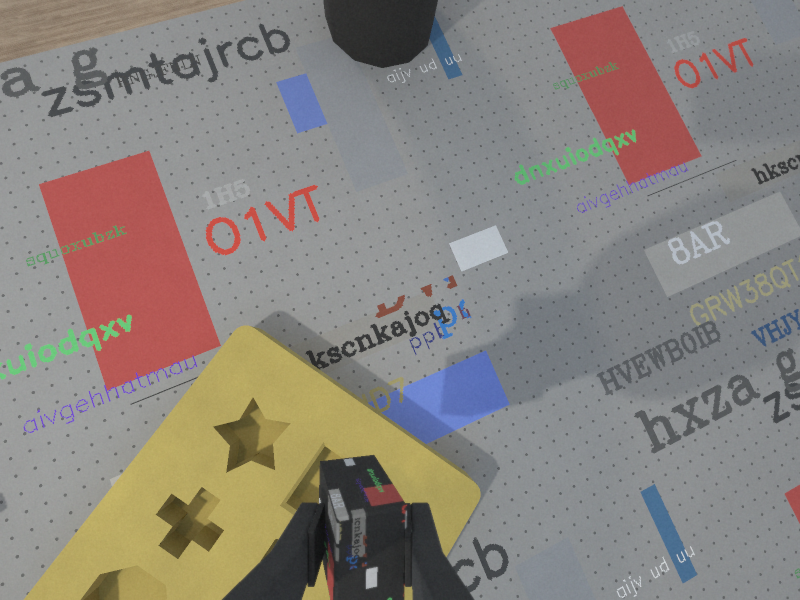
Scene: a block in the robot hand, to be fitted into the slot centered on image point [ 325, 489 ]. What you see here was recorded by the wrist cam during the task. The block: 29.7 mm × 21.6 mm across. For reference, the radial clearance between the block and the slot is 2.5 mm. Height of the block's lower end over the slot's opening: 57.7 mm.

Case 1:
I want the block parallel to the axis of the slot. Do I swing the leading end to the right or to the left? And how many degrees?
Right, 15.1°
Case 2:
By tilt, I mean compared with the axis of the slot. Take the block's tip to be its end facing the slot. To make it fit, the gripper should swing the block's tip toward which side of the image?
Right
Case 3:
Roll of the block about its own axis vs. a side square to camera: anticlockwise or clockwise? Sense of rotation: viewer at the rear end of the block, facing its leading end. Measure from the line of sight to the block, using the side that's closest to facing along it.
Clockwise
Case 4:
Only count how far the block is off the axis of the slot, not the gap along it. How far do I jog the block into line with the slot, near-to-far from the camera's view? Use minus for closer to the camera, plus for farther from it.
+18.9 mm
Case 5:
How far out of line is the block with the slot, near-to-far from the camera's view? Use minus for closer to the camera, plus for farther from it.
-18.9 mm
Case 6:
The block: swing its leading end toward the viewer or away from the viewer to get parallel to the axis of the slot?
Away
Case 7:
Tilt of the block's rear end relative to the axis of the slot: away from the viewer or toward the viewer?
Away
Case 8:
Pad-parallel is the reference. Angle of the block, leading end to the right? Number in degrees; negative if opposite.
-19.4
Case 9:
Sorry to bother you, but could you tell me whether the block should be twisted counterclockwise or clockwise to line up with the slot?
Clockwise
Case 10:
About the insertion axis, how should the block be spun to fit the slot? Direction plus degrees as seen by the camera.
CW 35.0°
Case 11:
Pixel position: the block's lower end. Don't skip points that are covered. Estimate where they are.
(346, 494)
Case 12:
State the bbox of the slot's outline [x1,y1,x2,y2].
[285, 446, 364, 532]
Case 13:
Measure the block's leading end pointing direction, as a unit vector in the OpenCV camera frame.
[-0.33, -0.02, 0.94]
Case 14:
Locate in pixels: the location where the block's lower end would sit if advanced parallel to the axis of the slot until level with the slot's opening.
(350, 455)
